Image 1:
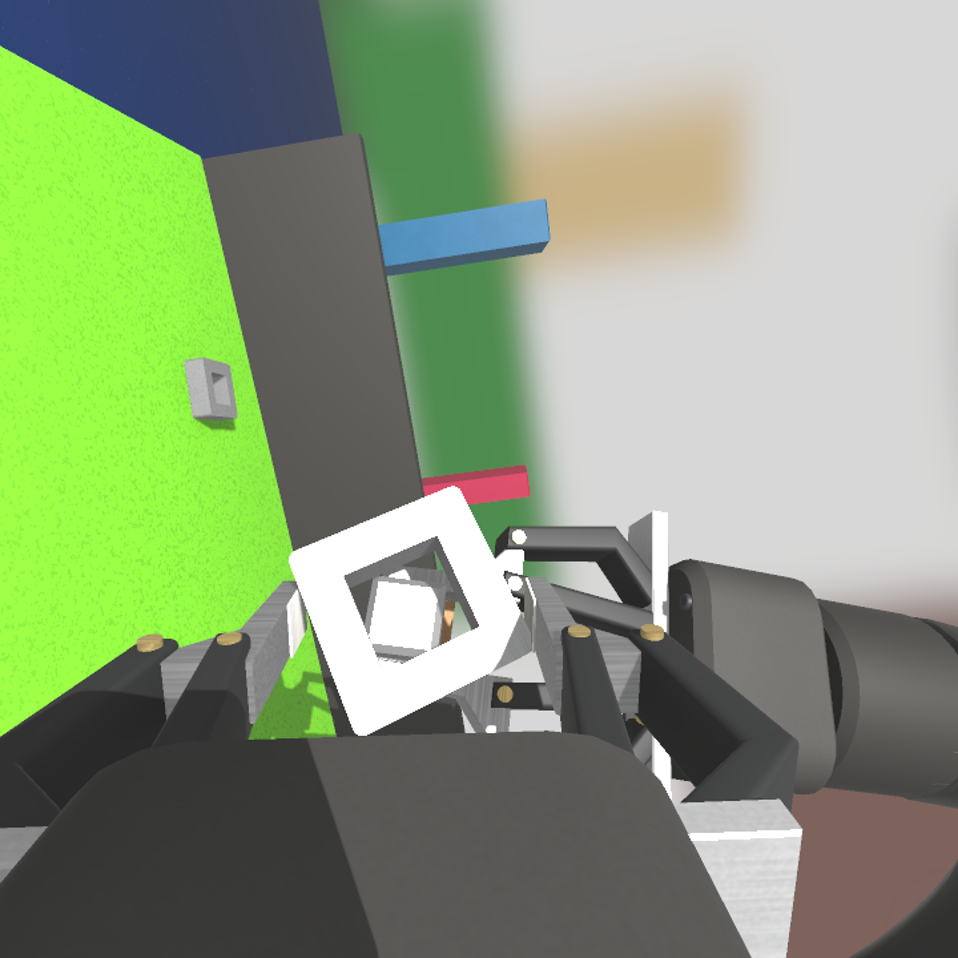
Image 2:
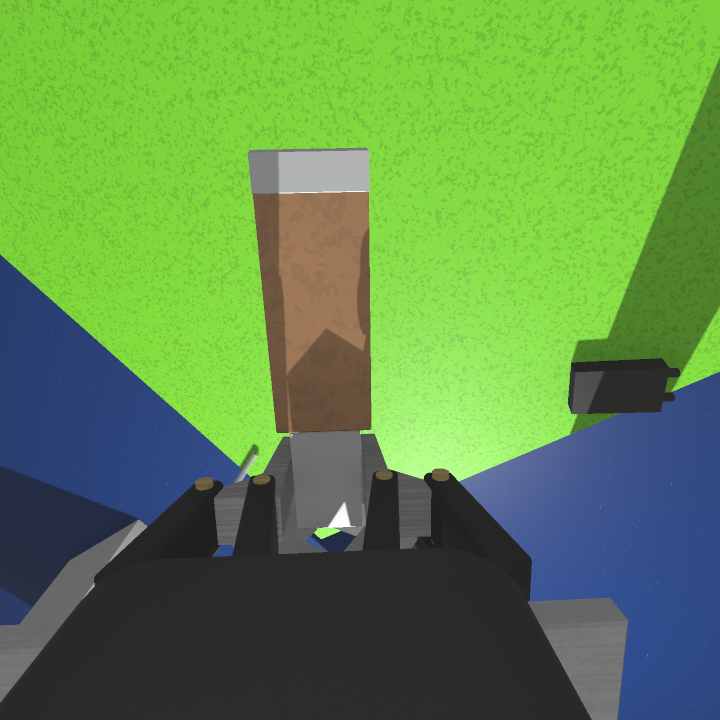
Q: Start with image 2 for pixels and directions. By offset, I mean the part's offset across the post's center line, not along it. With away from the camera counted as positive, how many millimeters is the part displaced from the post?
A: -2 mm
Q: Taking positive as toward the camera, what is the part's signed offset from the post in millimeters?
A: +2 mm
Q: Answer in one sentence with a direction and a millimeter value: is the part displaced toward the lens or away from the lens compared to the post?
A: It is displaced 2 mm toward the lens.
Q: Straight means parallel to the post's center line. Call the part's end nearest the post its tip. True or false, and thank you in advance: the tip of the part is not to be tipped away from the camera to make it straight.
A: True
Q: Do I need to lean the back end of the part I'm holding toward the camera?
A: No.
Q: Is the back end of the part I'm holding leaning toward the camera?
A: Yes.
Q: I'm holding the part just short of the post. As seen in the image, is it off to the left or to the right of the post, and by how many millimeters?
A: To the left, 1 mm
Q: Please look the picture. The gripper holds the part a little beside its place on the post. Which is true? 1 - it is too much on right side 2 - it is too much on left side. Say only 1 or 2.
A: 2
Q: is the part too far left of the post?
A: yes
